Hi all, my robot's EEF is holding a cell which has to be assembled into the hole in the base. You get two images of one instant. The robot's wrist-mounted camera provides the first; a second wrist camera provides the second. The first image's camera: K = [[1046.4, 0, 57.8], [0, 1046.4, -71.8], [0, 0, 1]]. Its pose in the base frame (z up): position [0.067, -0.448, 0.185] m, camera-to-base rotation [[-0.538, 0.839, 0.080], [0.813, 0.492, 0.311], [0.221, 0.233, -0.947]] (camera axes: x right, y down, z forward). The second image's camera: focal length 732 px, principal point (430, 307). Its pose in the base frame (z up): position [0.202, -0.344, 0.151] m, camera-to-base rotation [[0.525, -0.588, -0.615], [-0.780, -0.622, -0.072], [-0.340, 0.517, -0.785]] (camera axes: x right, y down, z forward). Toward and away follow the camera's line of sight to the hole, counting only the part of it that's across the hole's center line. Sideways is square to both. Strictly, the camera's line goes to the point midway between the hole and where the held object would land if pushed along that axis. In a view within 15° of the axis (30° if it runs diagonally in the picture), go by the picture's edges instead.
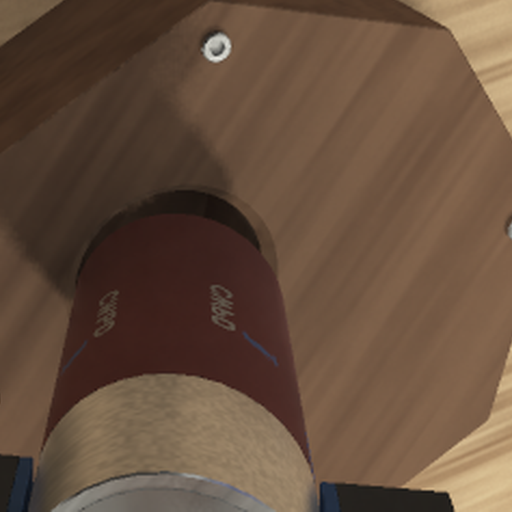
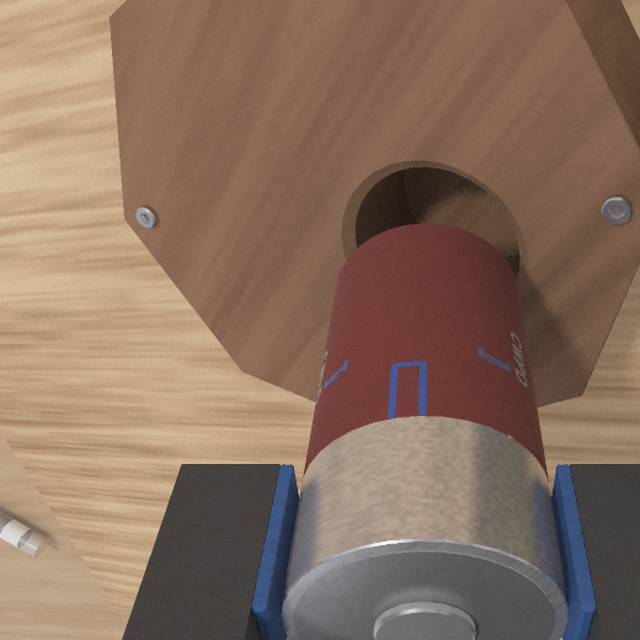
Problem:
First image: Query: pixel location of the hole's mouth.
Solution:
(174, 286)

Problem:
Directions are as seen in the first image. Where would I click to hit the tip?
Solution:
(178, 311)

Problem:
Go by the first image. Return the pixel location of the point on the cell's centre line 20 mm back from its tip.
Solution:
(176, 385)

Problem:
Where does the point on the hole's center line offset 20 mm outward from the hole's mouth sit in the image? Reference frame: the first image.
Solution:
(217, 360)

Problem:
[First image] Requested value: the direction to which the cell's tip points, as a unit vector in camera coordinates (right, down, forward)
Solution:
[0.12, -0.16, 0.98]

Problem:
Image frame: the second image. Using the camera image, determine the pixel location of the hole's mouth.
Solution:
(431, 254)

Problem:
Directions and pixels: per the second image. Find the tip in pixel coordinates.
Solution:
(426, 300)

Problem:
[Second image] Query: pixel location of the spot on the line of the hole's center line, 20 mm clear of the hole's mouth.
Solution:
(390, 309)

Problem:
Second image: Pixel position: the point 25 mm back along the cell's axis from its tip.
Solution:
(426, 400)

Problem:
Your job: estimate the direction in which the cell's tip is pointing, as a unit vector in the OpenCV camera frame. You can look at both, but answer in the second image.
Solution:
[0.00, -0.62, 0.79]

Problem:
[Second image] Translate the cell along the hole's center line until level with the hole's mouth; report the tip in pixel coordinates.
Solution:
(446, 271)

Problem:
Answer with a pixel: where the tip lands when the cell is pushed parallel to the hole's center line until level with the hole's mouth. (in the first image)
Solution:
(156, 273)

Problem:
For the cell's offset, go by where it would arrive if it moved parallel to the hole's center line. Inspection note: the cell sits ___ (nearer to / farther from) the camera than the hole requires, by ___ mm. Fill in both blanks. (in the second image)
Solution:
Farther from, 1.1 mm

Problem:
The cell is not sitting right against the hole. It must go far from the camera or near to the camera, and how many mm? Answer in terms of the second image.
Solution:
Near to the camera, by 1.1 mm.

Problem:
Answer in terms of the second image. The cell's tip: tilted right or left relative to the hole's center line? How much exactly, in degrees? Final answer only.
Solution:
Left, 20°

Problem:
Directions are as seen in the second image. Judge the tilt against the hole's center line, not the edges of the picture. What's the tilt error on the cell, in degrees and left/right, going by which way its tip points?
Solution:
20° left
